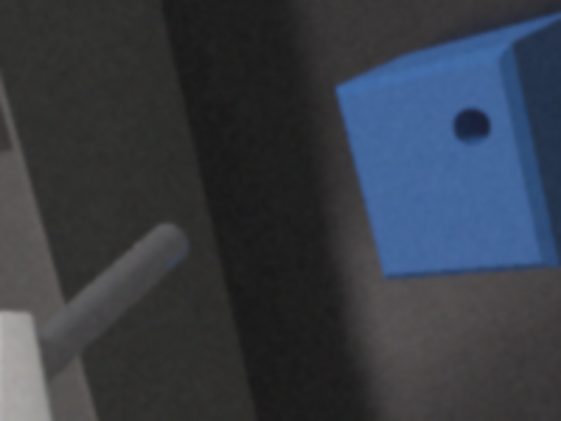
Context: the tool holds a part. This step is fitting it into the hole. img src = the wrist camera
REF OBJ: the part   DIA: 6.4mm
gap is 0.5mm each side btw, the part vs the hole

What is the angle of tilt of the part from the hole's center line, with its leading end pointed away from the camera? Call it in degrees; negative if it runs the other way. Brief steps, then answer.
Leading end at (171, 241)
30 mm back along its center line: (67, 334)
If it were straight, that would be at (33, 313)
The difference has a component of 16.0 px towards the camera
At about 4.19 px/mm, that's 16.0 / 4.19 = 3.8 mm
Its tail end leans asin(3.8 / 30) = 7° that way, so its leading end points away from the camera
Answer: 7
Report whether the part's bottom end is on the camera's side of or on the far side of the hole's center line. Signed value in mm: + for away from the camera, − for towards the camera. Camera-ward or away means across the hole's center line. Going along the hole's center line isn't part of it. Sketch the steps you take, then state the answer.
Leading end at (171, 241), hole at (471, 126)
Gap along the axis ≈ 73.3 mm
Pushed straight in, it lands at (417, 111)
Its miss has a component of 39.4 px away from the camera
Scale that way ≈ 5.04 px/mm
Offset = 39.4 / 5.04 = 7.8 mm
Answer: 7.8
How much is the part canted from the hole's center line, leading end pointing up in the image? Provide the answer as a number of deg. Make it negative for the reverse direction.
9
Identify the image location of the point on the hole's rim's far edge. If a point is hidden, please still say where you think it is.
(454, 135)
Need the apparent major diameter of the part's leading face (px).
40 px
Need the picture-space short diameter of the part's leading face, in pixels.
32 px
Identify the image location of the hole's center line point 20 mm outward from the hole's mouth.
(414, 159)
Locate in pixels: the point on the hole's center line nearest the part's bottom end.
(227, 266)
